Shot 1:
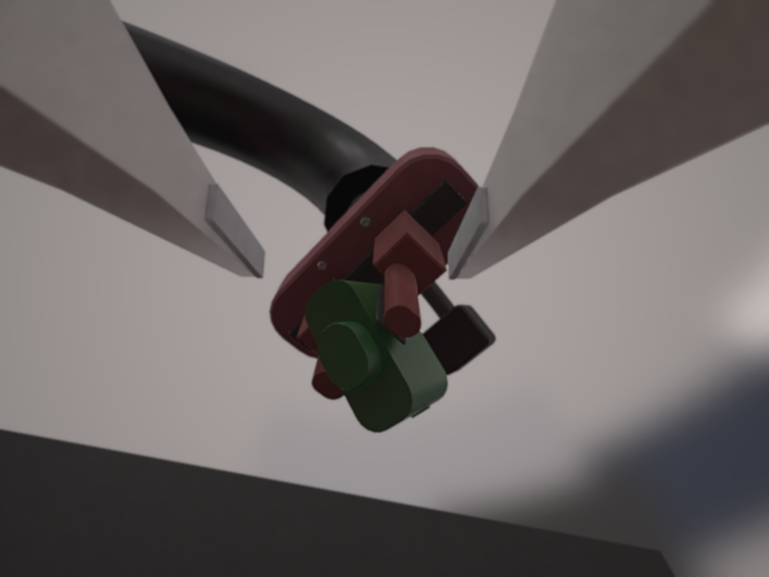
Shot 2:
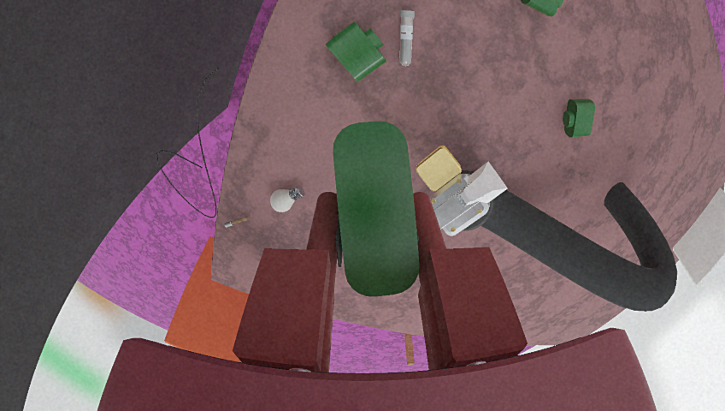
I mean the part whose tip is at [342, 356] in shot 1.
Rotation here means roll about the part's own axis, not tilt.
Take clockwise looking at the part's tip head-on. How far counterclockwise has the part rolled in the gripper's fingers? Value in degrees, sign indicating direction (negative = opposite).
-6
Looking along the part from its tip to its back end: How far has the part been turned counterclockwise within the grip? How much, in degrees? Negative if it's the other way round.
-6
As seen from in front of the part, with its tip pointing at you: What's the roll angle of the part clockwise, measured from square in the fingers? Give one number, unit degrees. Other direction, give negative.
6
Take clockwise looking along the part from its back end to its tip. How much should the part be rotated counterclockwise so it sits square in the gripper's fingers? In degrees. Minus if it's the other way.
-6
